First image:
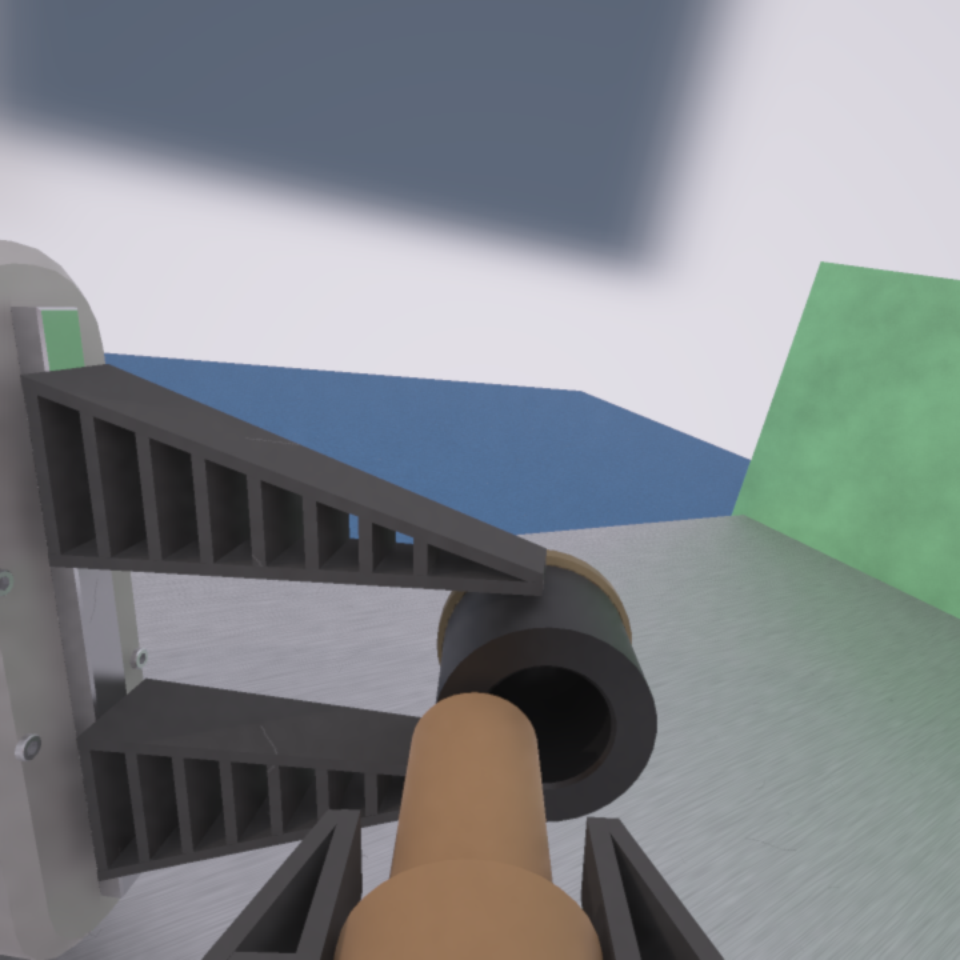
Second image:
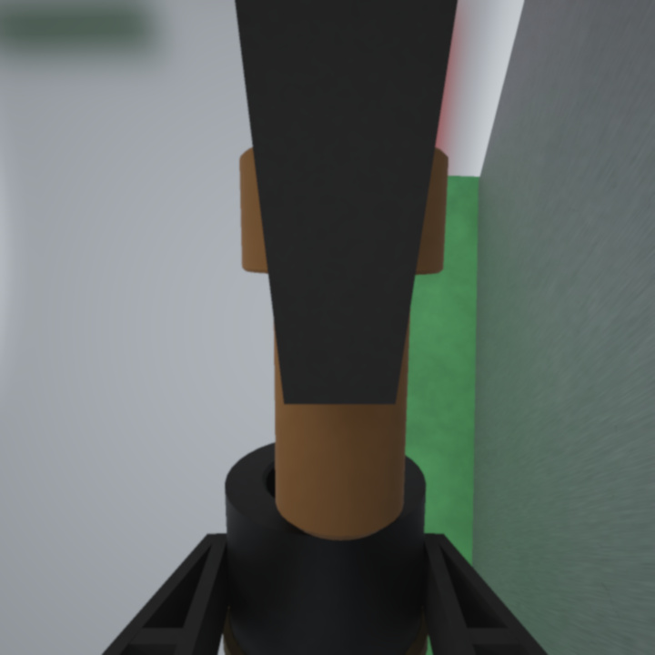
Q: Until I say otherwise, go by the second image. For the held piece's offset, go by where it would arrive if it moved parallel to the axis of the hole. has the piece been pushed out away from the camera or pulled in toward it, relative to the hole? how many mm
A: pulled in toward the camera, 11.5 mm

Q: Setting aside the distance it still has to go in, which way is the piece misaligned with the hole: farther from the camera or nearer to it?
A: Nearer

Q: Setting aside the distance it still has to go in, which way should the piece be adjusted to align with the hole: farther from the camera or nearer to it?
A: Farther

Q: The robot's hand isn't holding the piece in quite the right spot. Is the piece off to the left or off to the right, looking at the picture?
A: It's off to the right.

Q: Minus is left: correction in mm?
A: -2.4 mm
